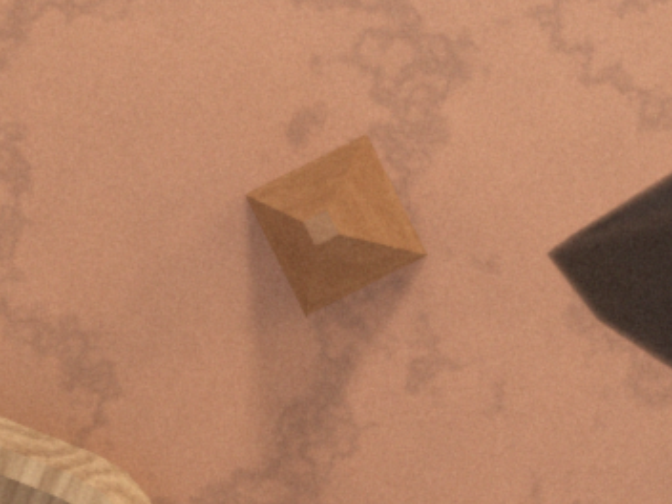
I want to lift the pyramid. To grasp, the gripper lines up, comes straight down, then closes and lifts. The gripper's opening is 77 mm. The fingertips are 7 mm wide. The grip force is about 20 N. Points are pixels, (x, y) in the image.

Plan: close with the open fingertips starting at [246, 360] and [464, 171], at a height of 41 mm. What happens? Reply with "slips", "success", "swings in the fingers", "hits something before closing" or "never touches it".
slips
